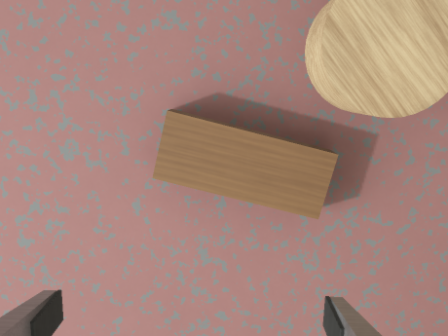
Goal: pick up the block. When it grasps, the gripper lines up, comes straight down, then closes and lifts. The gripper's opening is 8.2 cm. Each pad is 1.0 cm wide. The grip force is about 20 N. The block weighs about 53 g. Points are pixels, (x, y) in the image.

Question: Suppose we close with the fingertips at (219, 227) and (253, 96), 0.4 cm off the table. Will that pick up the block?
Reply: Yes
